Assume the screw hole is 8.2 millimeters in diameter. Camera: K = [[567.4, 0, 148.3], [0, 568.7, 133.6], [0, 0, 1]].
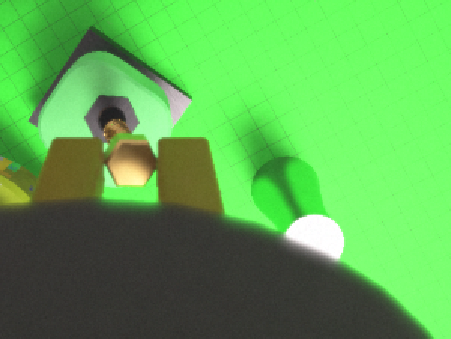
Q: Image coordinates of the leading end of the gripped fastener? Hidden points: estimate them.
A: [116, 131]
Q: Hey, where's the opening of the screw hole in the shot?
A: [111, 120]
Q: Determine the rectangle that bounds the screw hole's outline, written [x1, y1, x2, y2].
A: [99, 108, 124, 132]
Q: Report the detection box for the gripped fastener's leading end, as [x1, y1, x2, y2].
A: [103, 119, 128, 143]
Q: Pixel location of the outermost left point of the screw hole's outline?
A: [99, 120]
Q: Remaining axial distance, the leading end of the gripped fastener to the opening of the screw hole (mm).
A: Unclear from nearly end-on: about 9 to 28 mm. A side view would help.
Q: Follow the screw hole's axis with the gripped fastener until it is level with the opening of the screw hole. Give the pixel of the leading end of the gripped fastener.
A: [118, 121]
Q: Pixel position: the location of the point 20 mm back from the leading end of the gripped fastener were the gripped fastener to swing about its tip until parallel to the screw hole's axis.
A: [112, 150]
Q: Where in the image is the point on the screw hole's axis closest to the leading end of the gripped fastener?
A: [109, 130]
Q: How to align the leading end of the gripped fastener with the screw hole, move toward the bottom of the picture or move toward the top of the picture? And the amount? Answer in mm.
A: 0 mm
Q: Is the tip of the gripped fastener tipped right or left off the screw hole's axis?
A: left
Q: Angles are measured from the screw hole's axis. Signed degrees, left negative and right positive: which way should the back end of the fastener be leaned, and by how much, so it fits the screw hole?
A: -10°
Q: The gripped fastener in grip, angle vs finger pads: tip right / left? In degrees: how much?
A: 10 deg left
